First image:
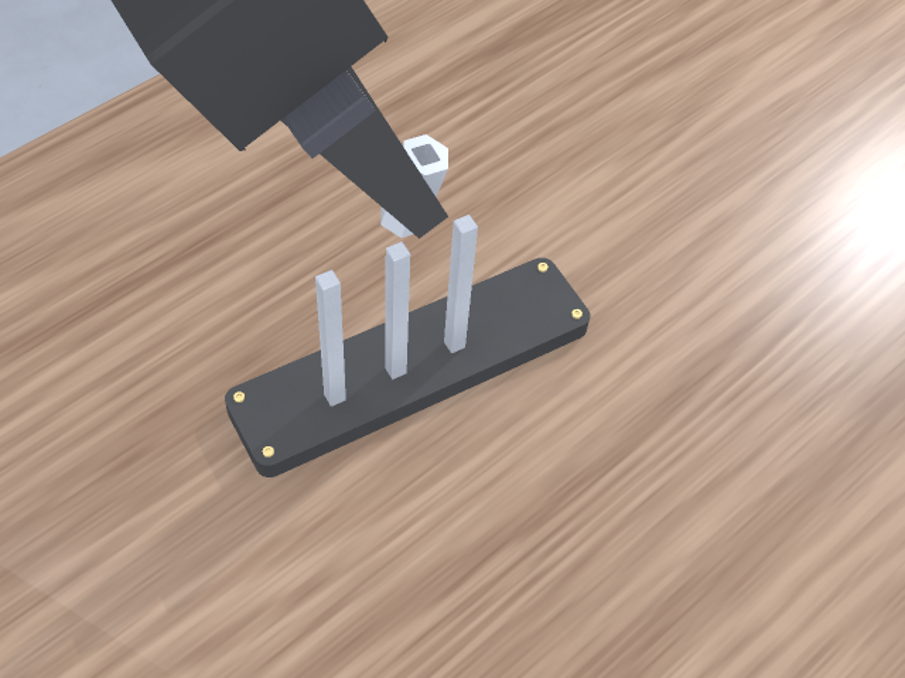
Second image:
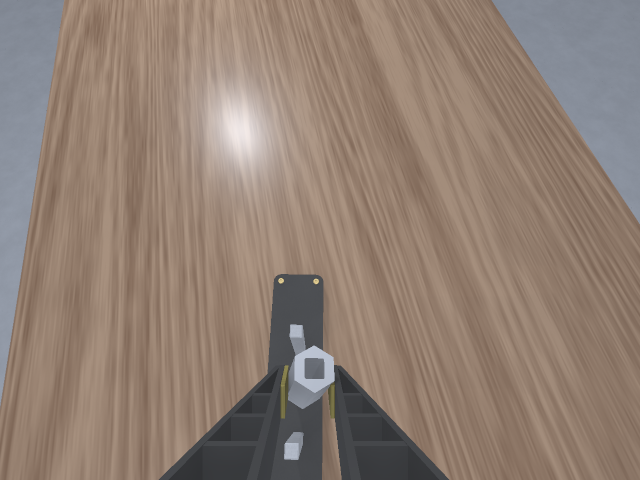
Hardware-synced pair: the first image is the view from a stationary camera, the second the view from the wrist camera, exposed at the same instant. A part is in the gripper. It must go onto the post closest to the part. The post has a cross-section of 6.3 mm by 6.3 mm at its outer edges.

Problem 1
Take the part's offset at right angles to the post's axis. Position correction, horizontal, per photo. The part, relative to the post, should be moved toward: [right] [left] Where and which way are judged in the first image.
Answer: Left

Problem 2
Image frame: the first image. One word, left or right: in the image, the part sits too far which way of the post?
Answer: right

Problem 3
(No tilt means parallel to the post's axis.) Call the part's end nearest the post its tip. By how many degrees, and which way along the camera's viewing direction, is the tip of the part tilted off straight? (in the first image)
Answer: 3° away from the camera

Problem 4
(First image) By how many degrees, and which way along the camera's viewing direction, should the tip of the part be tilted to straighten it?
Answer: 3° toward the camera

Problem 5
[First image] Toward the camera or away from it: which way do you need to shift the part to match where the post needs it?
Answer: Away

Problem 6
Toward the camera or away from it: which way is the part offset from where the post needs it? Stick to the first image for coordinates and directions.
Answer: Toward

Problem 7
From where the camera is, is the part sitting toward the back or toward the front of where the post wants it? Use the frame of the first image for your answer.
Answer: front

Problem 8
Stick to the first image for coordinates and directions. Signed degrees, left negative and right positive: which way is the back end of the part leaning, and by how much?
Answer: +12°
